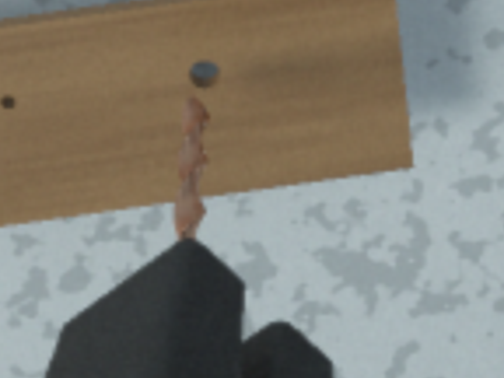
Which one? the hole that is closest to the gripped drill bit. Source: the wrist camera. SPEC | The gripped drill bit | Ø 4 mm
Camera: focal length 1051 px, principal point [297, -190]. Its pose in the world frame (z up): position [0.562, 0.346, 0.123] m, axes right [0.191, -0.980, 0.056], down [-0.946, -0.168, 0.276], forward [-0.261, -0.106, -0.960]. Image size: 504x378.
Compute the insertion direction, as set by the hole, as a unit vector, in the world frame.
[0.00, 0.00, -1.00]
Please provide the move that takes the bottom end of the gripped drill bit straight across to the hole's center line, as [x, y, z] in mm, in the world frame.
[0.2, -0.8, 0.0]
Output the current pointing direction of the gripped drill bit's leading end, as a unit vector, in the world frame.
[0.00, 0.00, -1.00]
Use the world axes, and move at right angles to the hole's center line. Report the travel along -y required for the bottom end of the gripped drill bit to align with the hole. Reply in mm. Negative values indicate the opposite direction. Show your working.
Move right ≈ 0.8 mm, along [0.11, -0.99, 0.00]
Move to the far side ≈ -0.2 mm, along [-0.99, -0.11, 0.00]
y: 0.8 × -0.99 + -0.2 × -0.11 = -0.8 mm
=> +0.8
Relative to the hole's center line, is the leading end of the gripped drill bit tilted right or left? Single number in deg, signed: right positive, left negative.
0
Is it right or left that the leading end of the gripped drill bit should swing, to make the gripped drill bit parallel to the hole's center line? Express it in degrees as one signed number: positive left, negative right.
0
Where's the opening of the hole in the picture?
[204, 74]
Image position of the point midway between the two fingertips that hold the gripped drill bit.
[198, 350]
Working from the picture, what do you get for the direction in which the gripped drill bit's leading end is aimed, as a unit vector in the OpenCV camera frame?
[-0.06, -0.28, 0.96]
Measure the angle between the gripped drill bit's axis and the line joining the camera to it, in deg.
32
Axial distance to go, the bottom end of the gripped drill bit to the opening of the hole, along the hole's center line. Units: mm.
8.2 mm
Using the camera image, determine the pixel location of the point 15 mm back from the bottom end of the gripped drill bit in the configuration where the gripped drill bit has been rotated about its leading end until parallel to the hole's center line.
[192, 171]
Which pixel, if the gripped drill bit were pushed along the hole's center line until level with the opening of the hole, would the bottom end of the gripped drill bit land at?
[199, 75]
